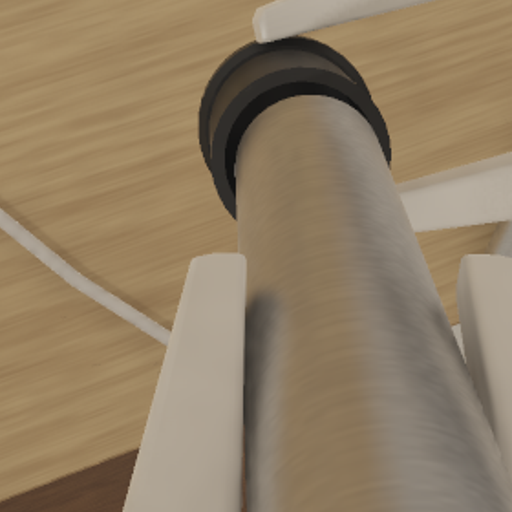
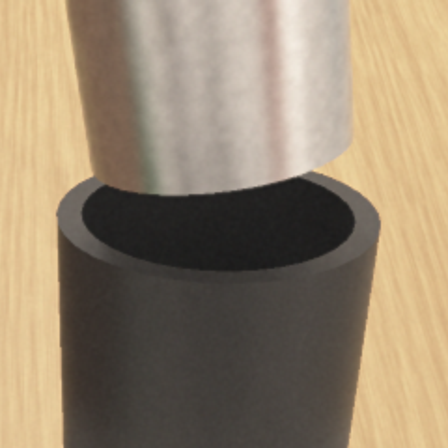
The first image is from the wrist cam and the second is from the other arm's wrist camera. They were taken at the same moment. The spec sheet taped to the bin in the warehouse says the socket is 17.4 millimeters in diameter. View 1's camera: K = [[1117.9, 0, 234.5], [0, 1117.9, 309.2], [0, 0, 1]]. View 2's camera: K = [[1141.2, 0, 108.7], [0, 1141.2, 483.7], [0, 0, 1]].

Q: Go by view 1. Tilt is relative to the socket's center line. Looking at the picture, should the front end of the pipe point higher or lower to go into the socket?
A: lower
